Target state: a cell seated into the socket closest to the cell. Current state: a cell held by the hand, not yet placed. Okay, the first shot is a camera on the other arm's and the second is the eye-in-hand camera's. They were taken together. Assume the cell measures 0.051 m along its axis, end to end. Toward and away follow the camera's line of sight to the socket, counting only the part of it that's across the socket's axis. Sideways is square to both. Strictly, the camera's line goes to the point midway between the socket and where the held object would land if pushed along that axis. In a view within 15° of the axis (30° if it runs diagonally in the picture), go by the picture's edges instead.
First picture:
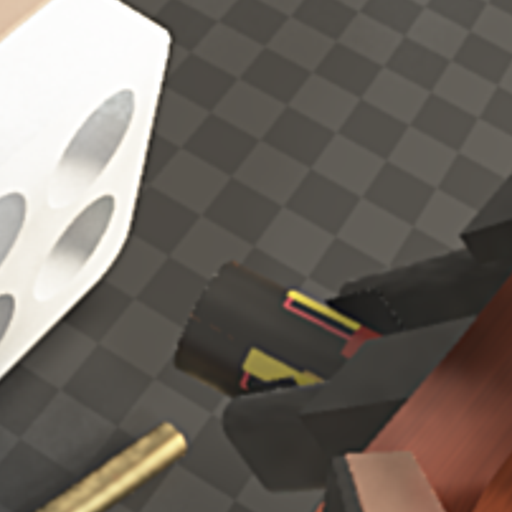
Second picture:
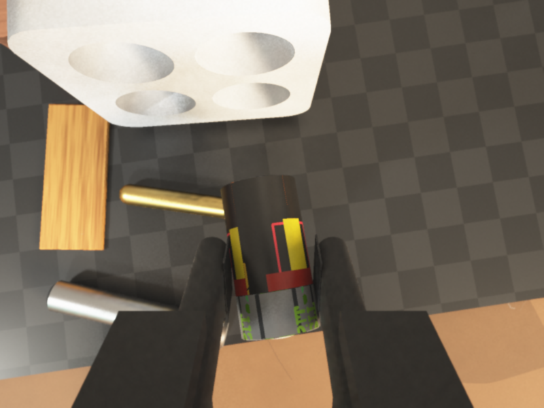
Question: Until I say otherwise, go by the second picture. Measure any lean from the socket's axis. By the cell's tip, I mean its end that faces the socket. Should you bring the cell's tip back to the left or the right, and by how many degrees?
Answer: The right, 5°

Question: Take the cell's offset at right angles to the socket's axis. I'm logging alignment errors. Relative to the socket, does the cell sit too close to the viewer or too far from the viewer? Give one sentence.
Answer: It sits too close to the viewer.

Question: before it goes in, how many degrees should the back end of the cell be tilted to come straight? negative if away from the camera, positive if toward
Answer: -4°
